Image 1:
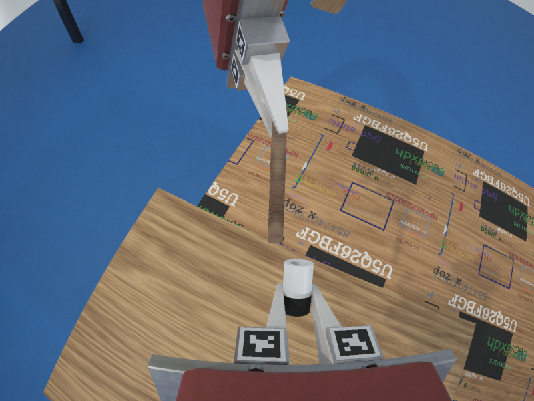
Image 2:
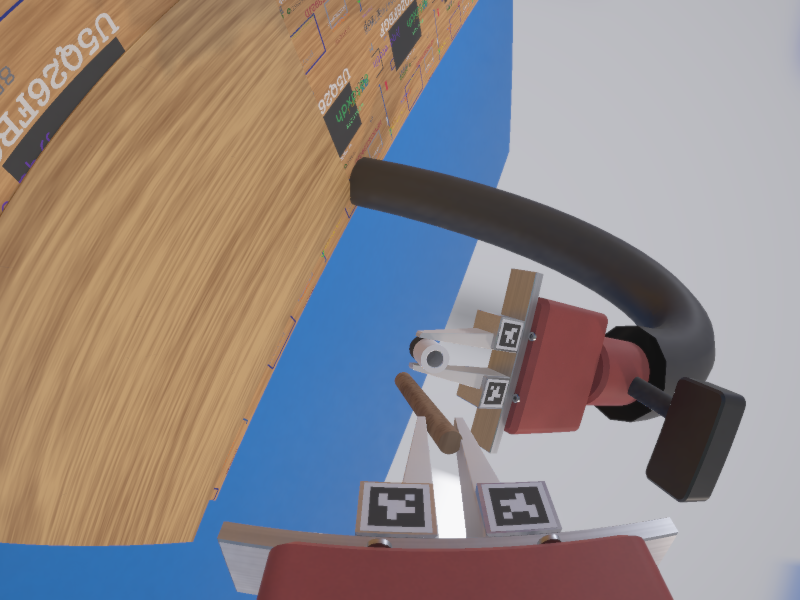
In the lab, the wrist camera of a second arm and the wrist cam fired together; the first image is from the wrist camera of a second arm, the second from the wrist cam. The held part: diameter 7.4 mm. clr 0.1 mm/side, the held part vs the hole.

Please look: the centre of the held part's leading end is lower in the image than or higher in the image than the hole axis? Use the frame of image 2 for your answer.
Lower
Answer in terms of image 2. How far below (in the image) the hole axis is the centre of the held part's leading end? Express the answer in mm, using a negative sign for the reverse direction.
7
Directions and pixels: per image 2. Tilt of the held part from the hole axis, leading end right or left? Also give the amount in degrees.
0°
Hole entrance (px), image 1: x=298, y=262
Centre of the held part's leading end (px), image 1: x=275, y=241
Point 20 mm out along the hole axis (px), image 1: x=301, y=218
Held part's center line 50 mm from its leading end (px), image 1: x=279, y=138
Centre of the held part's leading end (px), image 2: x=403, y=380
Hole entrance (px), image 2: x=435, y=359
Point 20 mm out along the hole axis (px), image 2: x=448, y=370
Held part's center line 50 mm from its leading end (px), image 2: x=435, y=422
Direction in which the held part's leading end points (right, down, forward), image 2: [-0.22, -0.09, 0.97]
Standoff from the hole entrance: 7 mm
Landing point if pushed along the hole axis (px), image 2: x=400, y=376
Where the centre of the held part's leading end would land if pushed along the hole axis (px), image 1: x=274, y=254
